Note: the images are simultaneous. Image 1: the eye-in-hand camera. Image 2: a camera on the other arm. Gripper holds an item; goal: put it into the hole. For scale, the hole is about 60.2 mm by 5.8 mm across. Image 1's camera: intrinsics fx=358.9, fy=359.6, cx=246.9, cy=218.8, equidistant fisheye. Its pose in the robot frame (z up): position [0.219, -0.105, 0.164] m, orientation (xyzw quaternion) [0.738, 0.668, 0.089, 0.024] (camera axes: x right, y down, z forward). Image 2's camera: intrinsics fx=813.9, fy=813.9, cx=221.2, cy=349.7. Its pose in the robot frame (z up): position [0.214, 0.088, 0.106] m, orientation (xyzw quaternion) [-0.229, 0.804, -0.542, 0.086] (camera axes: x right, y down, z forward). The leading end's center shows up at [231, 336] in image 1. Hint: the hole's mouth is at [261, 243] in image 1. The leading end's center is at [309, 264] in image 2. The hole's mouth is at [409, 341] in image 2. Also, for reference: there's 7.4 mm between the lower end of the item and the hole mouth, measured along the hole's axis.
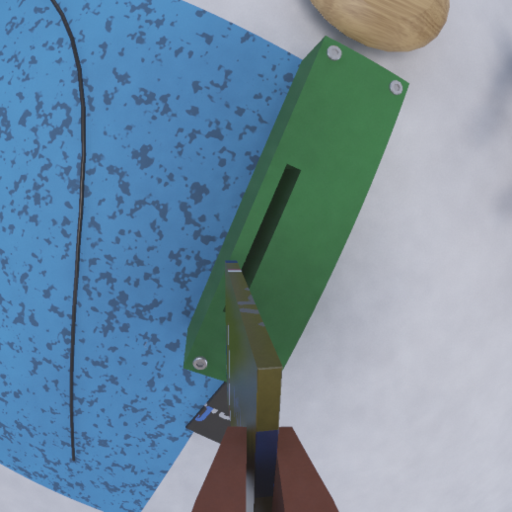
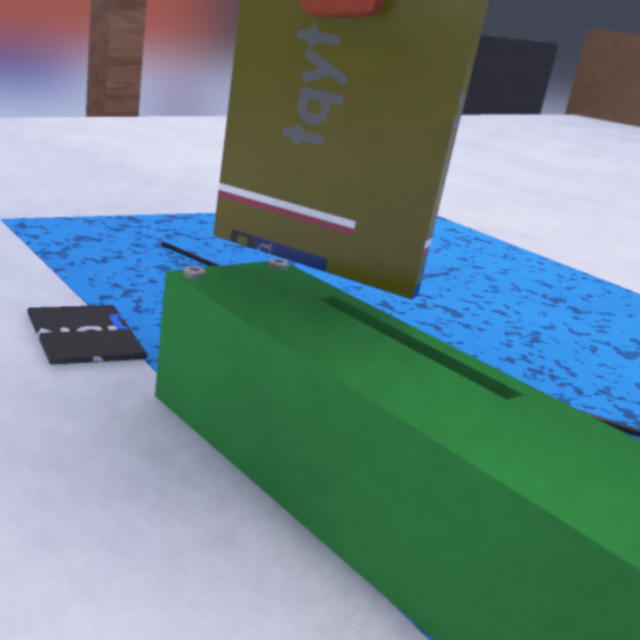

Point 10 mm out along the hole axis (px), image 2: [418, 301]
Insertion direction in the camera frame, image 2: [-0.11, 0.91, 0.40]
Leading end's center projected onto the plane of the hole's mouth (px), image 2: [305, 291]
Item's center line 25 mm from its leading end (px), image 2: [326, 168]
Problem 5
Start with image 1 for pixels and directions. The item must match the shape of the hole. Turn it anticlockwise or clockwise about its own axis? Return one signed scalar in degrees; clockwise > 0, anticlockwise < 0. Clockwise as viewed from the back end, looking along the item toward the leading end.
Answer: 23
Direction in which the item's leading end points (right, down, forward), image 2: [-0.12, 0.89, 0.43]
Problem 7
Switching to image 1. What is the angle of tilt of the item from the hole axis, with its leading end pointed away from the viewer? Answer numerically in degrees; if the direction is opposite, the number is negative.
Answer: 1
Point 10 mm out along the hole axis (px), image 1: [265, 249]
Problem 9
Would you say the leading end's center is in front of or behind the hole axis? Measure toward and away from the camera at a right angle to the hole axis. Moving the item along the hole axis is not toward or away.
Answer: Behind
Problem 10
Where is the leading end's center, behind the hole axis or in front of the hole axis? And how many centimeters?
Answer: Behind, 2.9 cm
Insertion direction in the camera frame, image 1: [-0.10, -0.15, 0.98]
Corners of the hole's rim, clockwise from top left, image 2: [317, 298], [334, 296], [524, 394], [506, 399]
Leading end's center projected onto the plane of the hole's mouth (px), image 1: [230, 327]
